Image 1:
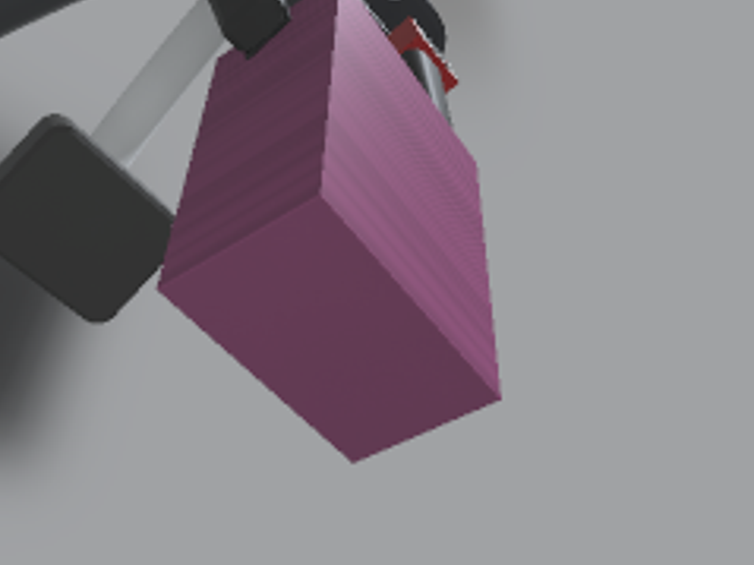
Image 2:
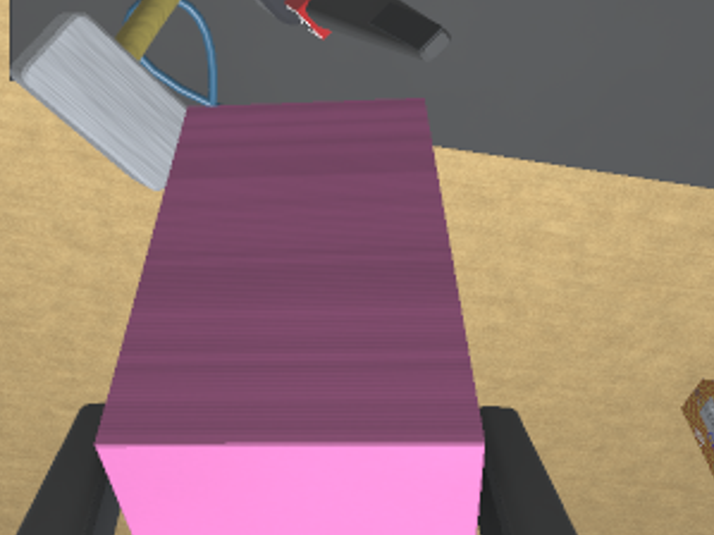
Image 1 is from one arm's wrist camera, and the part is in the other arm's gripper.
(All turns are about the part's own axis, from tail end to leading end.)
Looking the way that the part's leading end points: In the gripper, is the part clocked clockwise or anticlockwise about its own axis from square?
Anticlockwise
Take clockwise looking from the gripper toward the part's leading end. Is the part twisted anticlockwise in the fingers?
Yes
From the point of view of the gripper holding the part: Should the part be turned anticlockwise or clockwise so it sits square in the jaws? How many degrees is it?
Clockwise, 4.8°
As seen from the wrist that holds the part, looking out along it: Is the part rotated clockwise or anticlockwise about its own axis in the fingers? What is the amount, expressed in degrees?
Anticlockwise, 4.8°
